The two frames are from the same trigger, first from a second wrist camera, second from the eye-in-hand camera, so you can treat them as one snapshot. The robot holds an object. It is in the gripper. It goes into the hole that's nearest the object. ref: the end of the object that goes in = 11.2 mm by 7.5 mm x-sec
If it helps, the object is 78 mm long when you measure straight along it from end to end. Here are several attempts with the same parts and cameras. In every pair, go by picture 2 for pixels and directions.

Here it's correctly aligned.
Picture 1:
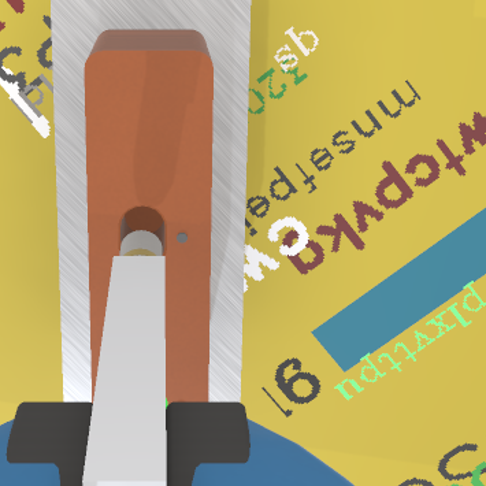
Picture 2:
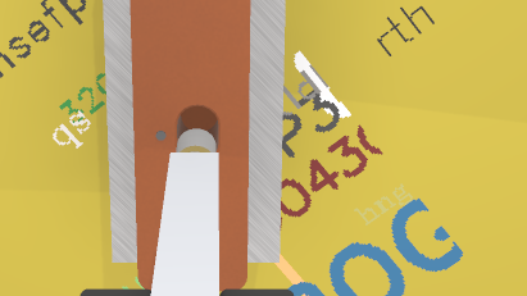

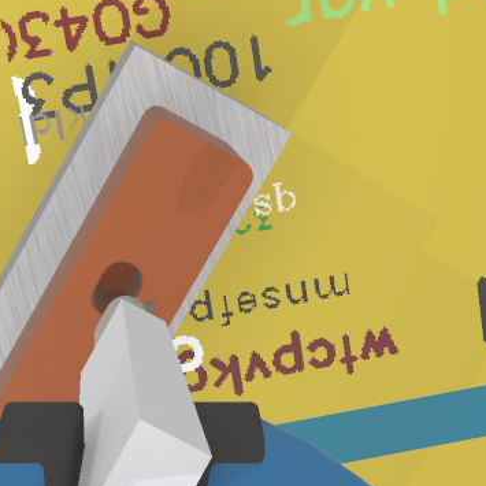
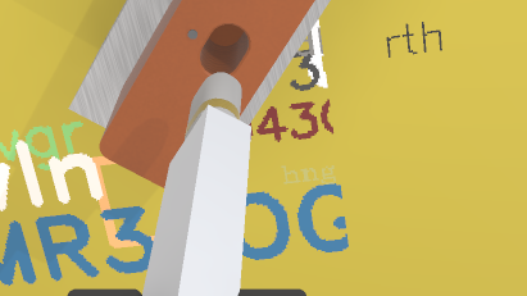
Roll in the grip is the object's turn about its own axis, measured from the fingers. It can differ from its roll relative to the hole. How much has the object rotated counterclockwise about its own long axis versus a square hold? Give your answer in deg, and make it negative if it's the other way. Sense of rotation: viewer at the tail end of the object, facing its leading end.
-29
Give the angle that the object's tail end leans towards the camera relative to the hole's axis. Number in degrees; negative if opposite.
-6
